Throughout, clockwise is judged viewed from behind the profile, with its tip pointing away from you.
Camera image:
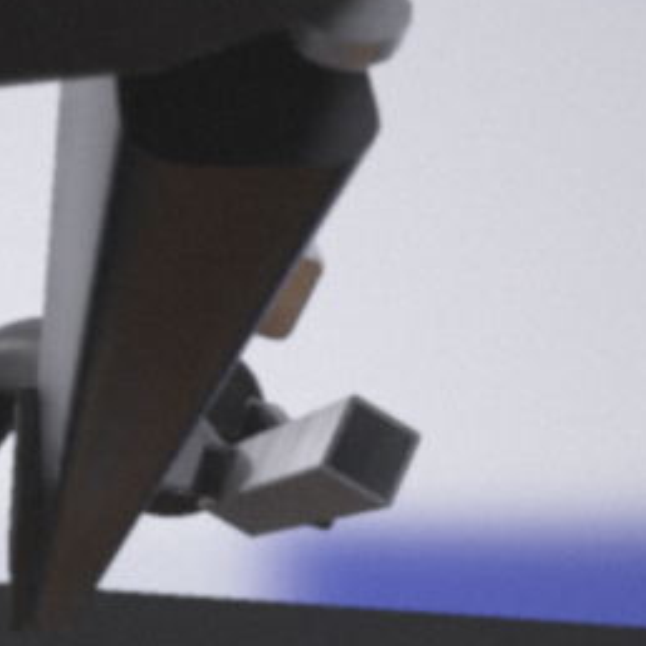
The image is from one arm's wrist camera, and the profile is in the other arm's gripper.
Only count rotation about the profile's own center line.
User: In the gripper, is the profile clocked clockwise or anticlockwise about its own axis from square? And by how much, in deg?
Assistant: anticlockwise, 13°
